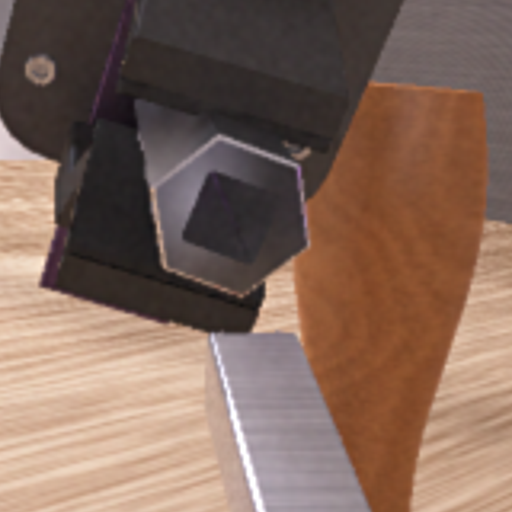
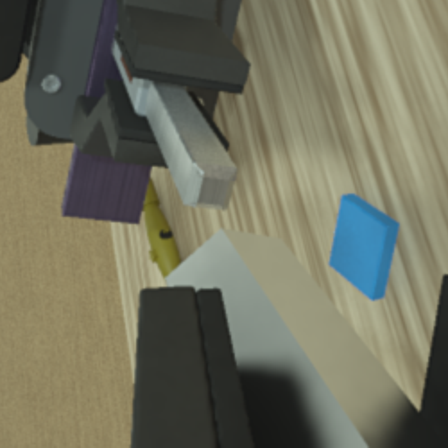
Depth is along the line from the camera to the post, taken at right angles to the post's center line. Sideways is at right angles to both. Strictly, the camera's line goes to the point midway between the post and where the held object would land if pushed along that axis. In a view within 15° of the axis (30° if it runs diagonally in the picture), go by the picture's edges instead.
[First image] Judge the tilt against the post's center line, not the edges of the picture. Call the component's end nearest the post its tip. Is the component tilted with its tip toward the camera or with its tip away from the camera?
It's tilted 10° with its tip toward the camera.
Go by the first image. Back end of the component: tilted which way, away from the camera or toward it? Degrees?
Away from the camera, 10°
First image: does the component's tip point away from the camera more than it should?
no
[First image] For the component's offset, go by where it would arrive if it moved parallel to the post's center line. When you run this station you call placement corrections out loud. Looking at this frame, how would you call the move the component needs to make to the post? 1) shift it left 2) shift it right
1
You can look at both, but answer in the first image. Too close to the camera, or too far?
Too close.
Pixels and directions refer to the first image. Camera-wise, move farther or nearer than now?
Farther
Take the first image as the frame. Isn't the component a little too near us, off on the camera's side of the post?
Yes
